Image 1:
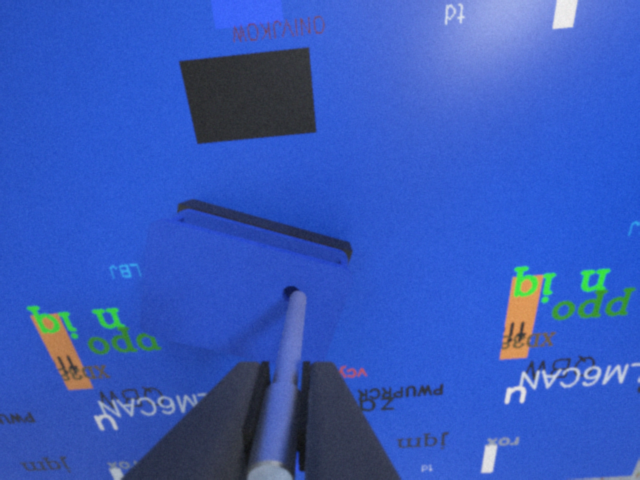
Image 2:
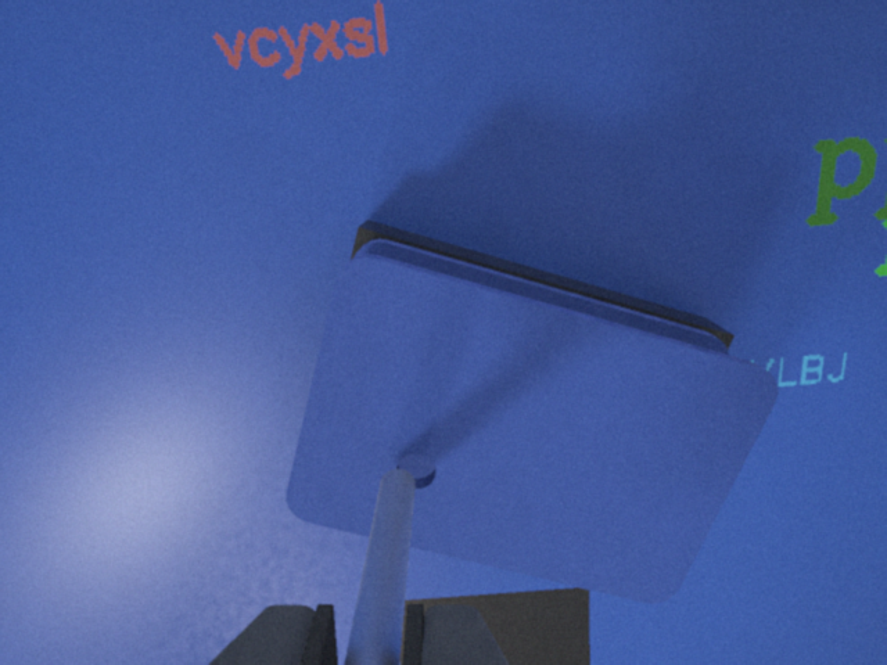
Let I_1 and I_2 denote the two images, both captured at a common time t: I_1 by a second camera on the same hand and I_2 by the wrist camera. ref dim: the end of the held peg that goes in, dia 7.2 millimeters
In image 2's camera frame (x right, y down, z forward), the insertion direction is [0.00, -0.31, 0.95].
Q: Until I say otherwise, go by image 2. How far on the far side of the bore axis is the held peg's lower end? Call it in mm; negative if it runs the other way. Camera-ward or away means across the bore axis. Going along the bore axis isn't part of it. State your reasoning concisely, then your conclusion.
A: Image 2: tip at (397, 484), bore at (416, 471)
Image 1: tip at (298, 298), bore at (291, 294)
Let g be the gap along the axis, d the offset away from image 2's camera, and s the offset to the right in image 2
s ≈ -3.5 mm
In image 2 it looks 2.8 mm out along the axis: 0.52 g + 0.85 d + 0.02 s = 2.8
In image 1 it looks 1.2 mm out along the axis: 0.51 g - 0.86 d + 0.08 s = 1.2
Solving: g = 4.2 mm, d = 0.8 mm
=> 0.8
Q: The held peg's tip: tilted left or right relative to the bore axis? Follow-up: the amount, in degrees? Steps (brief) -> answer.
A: Tip at (397, 484)
30 mm back along its center line: (382, 592)
If it were straight, that would be at (382, 592)
The difference has a component of 0.0 px left
At about 6.48 px/mm, that's 0.0 / 6.48 = 0.0 mm
Its back end leans asin(0.0 / 30) = 0° that way
=> 0°
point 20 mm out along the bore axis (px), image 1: (285, 320)
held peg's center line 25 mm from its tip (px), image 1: (292, 335)
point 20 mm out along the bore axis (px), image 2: (410, 531)
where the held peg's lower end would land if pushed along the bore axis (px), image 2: (399, 473)
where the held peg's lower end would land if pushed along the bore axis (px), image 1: (298, 293)
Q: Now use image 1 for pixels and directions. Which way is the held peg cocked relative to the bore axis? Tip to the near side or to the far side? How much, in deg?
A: 0°
